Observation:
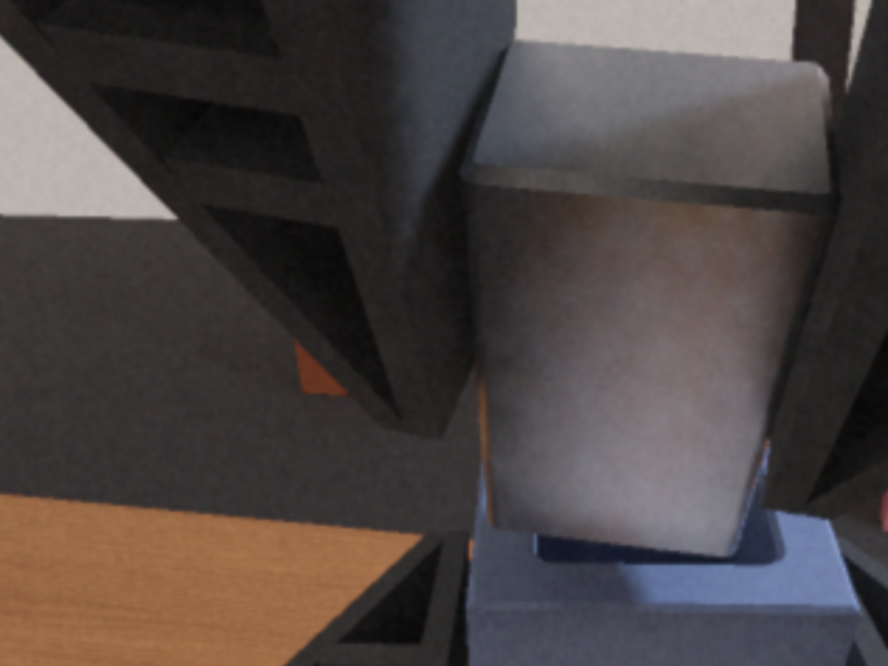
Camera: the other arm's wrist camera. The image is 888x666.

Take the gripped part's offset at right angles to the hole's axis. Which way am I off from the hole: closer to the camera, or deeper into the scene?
Closer to the camera.
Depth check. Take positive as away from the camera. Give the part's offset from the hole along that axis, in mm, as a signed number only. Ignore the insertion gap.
-3
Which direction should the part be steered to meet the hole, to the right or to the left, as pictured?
It should be steered to the right.
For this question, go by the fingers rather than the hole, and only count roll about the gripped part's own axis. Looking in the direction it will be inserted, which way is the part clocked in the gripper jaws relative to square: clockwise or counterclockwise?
Counterclockwise
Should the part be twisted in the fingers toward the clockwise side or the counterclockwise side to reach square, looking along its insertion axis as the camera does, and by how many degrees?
the clockwise side, 7 degrees
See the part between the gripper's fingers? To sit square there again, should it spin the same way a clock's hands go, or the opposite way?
It should spin the same way as a clock's hands, by 7°.
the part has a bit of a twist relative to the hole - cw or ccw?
cw
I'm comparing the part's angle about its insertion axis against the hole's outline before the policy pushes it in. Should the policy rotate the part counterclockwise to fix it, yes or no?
Yes.
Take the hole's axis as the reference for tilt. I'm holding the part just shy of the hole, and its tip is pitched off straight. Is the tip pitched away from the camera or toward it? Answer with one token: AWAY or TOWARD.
AWAY
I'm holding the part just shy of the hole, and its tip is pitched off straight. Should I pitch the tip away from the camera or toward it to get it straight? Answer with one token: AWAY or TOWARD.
TOWARD
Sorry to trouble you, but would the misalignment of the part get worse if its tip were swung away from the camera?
Yes
